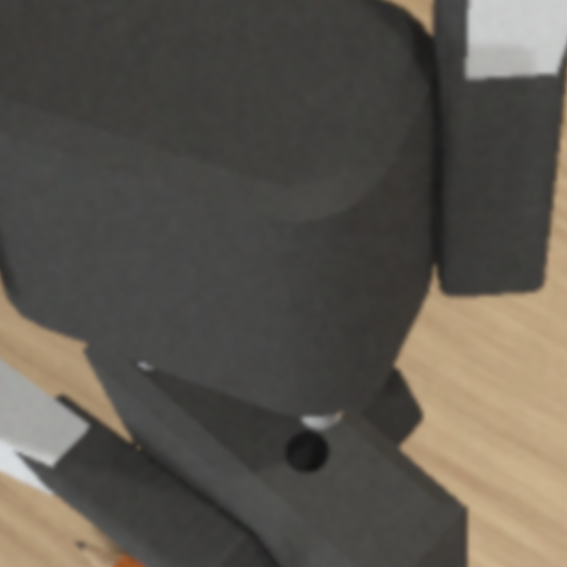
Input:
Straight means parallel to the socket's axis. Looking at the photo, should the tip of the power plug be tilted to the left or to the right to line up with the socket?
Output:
To the right.
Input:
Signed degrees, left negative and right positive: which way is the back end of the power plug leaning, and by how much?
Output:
+5.0°
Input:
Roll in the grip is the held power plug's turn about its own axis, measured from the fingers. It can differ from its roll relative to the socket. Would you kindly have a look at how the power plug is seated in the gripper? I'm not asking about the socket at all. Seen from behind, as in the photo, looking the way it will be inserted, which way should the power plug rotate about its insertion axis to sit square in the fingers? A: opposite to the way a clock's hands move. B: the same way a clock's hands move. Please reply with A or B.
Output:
A
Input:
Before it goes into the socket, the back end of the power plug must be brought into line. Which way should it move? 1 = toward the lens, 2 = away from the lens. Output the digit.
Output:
1
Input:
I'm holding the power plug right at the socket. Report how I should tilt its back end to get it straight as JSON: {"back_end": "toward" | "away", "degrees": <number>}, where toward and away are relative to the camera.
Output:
{"back_end": "toward", "degrees": 8.8}
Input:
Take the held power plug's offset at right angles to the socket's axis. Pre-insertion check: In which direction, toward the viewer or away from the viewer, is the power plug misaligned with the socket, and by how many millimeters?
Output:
Toward the viewer, 2.2 mm
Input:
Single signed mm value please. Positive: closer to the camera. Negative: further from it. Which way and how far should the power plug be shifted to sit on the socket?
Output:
-2.2
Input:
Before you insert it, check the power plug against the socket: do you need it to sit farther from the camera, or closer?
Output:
Farther
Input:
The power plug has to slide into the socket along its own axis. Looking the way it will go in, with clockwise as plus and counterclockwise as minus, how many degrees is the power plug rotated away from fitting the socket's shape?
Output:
-20.6°
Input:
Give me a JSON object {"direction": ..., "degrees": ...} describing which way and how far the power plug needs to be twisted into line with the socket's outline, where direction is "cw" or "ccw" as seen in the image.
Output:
{"direction": "cw", "degrees": 20.6}
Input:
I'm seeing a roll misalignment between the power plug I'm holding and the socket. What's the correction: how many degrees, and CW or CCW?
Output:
20.6° CW
